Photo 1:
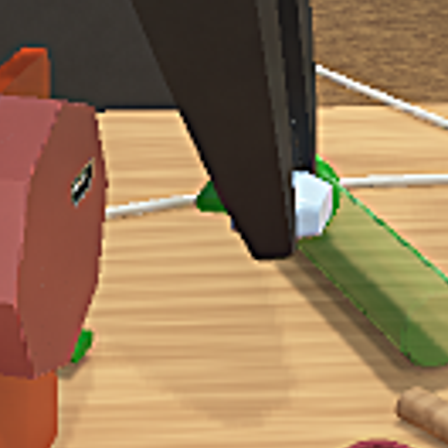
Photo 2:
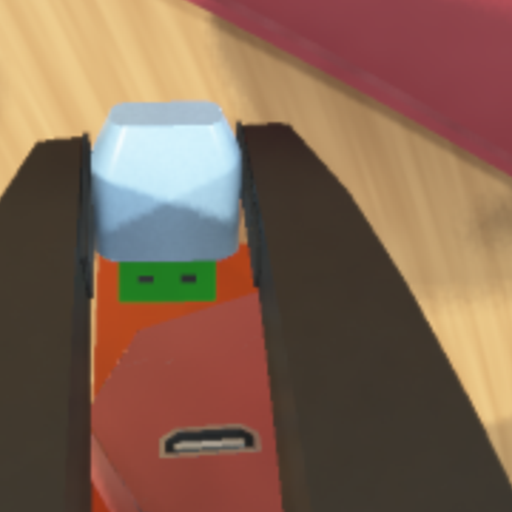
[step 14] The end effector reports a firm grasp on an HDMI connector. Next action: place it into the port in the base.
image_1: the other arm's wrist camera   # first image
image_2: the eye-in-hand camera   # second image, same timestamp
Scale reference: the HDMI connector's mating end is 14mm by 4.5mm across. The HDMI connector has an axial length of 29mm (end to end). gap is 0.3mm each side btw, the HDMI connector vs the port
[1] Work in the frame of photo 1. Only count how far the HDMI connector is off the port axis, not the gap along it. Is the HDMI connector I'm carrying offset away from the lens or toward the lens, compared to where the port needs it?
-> It's offset away from the lens.

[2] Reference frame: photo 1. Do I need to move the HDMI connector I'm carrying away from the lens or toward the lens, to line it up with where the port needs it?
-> I need to move it toward the lens.

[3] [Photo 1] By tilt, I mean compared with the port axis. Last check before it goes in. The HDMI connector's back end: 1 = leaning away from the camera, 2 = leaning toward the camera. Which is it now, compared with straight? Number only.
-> 2
